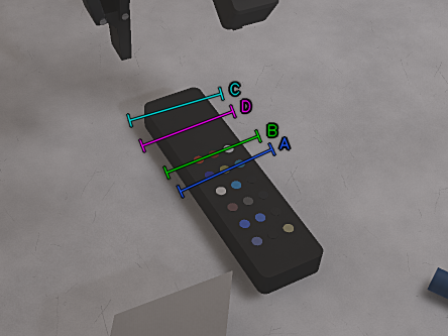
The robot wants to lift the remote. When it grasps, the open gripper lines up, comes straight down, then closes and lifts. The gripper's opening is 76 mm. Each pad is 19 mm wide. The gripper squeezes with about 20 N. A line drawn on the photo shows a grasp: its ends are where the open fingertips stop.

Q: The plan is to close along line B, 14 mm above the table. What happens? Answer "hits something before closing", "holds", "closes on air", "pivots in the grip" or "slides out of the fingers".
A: holds
